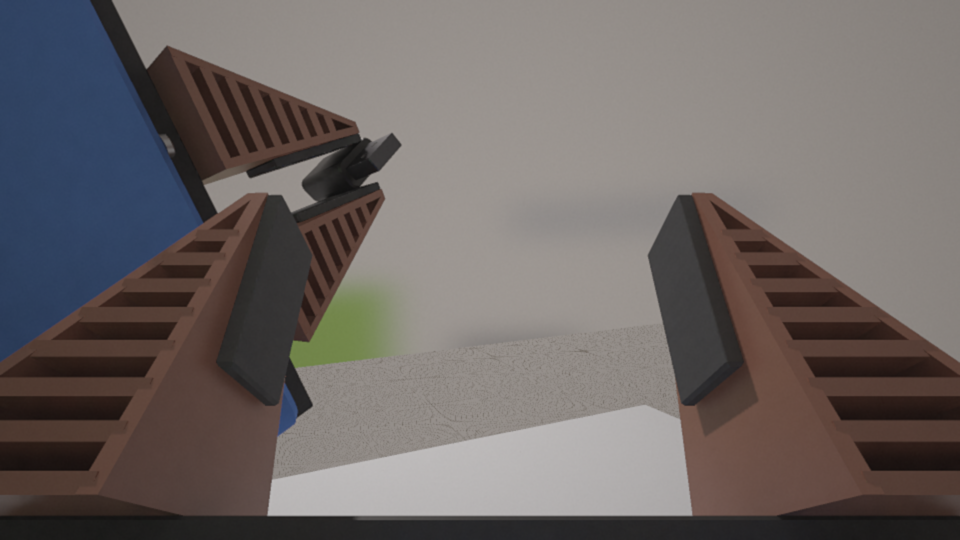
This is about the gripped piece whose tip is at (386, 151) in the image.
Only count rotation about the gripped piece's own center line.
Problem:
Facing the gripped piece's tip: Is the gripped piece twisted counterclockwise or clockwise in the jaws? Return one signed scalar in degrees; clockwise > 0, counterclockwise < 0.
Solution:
-22
